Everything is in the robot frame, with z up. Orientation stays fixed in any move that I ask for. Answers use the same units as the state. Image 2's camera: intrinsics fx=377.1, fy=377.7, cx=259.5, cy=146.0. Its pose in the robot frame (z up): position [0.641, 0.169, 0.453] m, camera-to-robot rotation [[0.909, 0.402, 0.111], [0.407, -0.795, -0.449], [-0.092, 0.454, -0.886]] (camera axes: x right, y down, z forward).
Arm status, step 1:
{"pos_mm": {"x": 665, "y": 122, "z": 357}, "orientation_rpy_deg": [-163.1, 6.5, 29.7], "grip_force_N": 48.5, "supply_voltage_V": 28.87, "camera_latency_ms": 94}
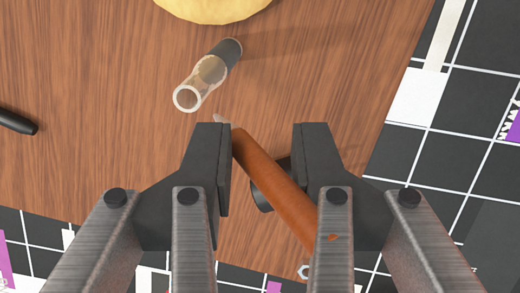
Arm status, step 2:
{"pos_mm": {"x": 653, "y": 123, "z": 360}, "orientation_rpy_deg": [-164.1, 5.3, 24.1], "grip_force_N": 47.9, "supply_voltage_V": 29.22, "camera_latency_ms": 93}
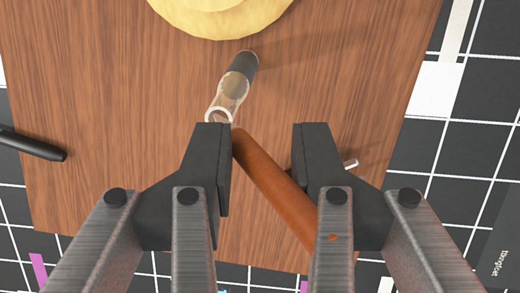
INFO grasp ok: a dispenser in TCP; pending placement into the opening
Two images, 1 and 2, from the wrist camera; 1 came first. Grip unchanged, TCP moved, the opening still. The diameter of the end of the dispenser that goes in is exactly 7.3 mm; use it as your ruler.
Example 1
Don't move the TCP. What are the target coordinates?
{"x": 653, "y": 123, "z": 360}
